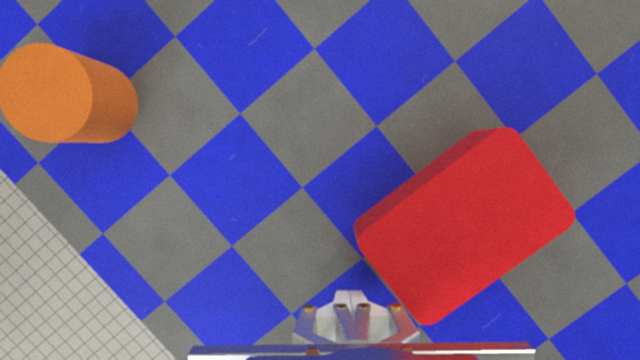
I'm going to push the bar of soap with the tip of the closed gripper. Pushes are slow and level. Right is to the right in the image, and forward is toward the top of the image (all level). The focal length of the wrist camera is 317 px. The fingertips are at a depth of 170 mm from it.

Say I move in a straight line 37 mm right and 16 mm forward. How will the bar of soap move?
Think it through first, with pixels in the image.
The push goes from (349, 305) to (418, 277).
In the image, it goes mostly right.
The center of mass is at (454, 223).
The push's line passes below the center of mass.
Pushing right, below the center of mass, turns it counterclockwise.
Answer: It slides, and turns counterclockwise by about 15° (seen from above).
